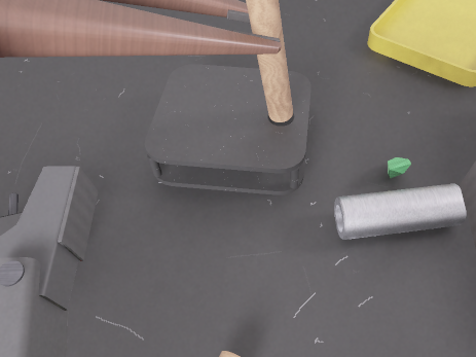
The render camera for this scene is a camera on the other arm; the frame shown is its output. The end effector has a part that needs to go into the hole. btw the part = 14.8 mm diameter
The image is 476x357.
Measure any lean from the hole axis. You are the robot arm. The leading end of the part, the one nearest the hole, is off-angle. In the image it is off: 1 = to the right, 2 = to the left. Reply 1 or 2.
1
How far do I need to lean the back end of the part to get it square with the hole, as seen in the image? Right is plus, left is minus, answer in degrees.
6.8°
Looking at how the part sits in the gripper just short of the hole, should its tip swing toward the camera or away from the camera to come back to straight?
Its tip should swing 5.3° toward the camera.
